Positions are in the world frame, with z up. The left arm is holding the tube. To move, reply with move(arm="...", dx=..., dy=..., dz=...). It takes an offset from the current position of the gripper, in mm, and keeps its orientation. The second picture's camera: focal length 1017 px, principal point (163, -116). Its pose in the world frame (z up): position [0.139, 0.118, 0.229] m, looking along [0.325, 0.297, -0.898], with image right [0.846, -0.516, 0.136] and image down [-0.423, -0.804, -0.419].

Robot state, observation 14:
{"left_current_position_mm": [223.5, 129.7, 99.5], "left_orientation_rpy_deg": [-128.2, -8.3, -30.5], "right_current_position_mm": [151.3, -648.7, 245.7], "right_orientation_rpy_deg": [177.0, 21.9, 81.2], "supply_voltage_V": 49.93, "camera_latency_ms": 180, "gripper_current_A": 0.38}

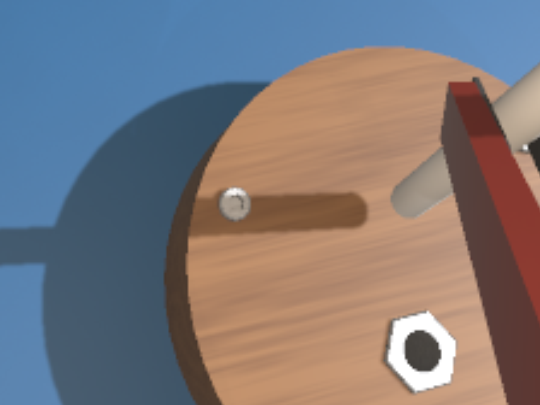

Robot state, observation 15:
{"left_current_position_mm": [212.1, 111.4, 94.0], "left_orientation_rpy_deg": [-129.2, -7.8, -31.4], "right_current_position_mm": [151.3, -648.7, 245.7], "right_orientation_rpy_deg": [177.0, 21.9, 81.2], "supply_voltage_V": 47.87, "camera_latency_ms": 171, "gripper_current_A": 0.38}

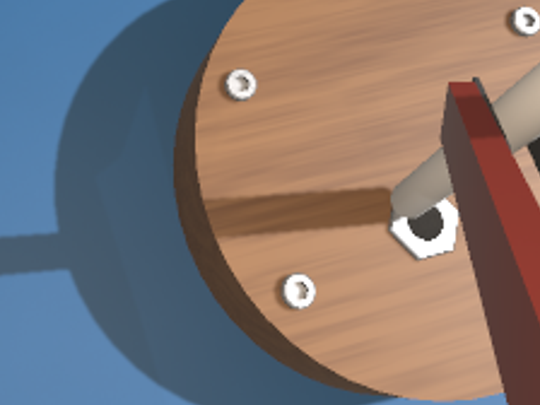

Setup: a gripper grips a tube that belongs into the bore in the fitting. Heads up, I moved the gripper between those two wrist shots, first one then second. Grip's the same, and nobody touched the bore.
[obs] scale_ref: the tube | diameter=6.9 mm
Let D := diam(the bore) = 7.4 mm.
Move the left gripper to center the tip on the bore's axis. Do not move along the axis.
move(arm="left", dx=1.8, dy=-5.0, dz=0.0)
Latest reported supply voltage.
47.87 V
